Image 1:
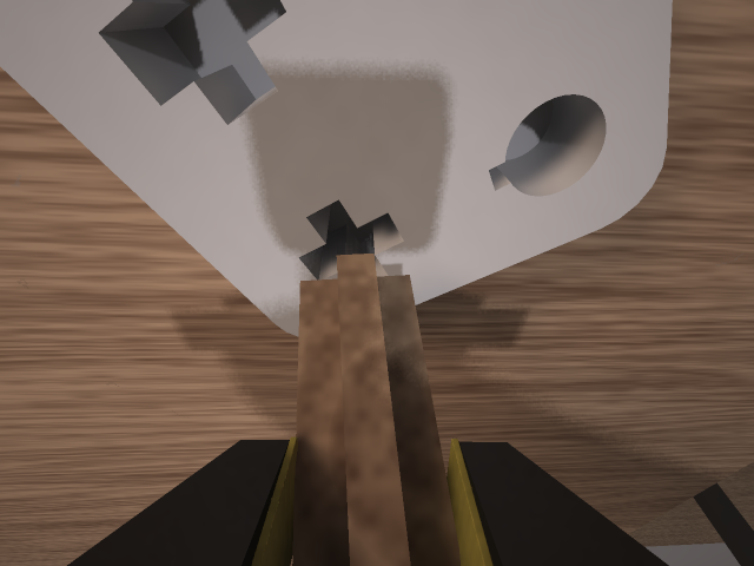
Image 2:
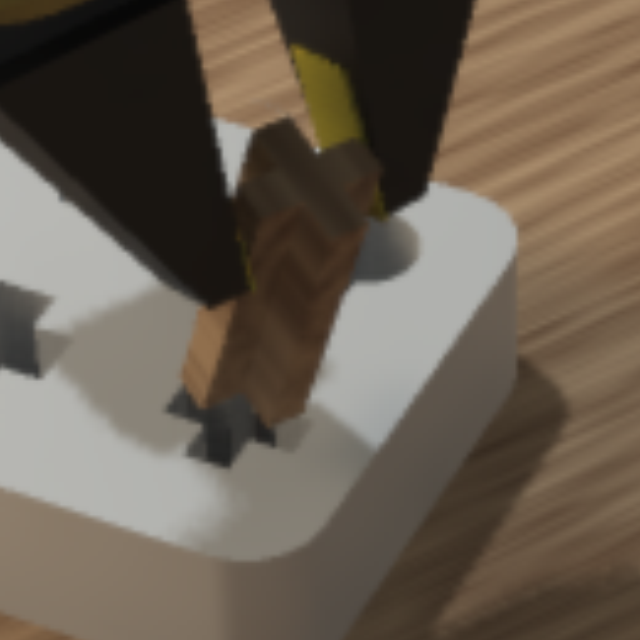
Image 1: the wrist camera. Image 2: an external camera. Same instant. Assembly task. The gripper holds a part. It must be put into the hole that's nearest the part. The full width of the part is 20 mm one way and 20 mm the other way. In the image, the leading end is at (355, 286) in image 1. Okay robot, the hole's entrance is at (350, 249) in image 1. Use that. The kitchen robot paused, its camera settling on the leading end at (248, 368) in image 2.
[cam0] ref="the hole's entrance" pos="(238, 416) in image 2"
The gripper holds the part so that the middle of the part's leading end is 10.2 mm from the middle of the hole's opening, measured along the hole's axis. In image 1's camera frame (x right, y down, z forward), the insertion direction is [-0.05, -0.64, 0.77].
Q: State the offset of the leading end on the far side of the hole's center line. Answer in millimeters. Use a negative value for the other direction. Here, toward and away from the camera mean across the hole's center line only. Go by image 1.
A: +1.8
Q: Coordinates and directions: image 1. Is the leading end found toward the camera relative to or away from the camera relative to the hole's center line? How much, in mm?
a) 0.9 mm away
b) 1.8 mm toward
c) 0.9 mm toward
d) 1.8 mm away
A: d
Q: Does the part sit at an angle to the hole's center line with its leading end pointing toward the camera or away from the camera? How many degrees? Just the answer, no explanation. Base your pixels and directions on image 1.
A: toward, 18 degrees
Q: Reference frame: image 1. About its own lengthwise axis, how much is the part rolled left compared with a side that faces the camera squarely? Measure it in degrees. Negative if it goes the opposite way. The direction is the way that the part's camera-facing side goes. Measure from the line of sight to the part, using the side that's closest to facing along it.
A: -2
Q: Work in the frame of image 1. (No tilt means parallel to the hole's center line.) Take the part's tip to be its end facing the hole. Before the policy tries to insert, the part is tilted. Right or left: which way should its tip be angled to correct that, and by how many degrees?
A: Right, 4 degrees
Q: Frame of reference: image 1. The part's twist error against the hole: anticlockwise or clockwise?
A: The twist error is clockwise.
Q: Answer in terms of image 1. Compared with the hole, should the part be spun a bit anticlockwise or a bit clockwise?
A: anticlockwise
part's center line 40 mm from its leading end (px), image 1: (376, 549)
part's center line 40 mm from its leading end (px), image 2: (301, 203)
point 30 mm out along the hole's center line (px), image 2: (229, 259)
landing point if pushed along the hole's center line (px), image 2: (251, 420)
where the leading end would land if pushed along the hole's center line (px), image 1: (355, 256)
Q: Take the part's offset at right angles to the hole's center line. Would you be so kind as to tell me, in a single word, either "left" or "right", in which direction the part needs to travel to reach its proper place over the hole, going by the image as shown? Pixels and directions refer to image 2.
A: left
